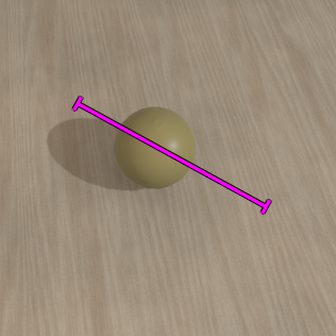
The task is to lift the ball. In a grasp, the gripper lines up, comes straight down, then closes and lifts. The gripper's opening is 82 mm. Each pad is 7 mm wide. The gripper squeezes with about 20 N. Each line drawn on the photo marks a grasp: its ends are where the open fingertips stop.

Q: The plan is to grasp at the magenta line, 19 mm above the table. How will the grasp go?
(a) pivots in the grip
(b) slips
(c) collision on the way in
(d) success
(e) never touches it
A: d
